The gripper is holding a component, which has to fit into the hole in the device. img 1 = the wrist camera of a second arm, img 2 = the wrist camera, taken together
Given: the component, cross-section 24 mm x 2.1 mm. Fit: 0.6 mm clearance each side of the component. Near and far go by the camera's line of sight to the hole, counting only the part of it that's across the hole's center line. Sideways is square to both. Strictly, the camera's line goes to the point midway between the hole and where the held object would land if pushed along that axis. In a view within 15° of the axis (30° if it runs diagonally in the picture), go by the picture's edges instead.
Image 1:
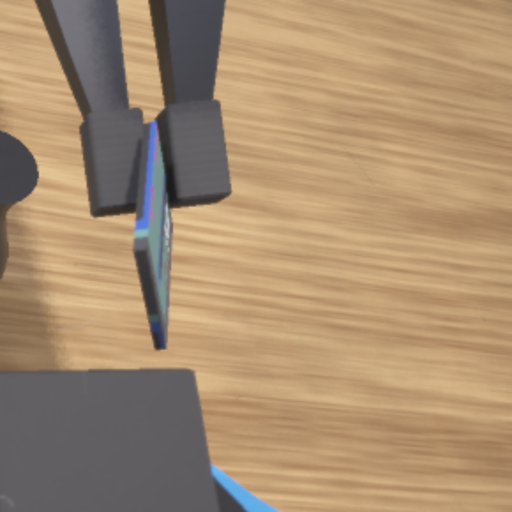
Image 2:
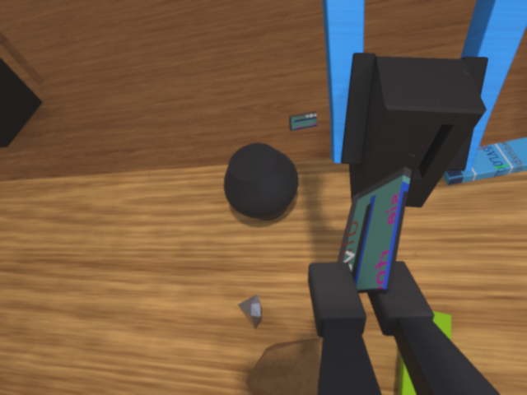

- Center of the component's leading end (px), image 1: (150, 303)
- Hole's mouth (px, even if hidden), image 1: (35, 417)
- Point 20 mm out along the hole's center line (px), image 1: (26, 307)
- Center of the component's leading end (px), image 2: (379, 184)
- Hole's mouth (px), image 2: (431, 154)
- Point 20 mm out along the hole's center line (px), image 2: (444, 204)
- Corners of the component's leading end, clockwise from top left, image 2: (353, 195), (404, 166), (411, 169), (358, 198)
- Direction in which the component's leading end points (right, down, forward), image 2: [0.32, -0.86, 0.39]
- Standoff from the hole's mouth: 17.7 mm
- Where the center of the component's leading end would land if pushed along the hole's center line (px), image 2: (373, 140)
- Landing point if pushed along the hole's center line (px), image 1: (166, 403)

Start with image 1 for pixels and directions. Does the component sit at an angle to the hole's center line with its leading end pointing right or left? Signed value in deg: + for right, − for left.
-10

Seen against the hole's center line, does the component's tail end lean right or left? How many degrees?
Right, 10 degrees

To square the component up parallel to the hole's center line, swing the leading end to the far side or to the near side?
Far side

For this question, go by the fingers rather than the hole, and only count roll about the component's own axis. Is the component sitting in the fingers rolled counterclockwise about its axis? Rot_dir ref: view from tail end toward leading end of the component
No

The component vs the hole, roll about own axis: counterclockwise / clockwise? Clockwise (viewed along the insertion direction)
Clockwise
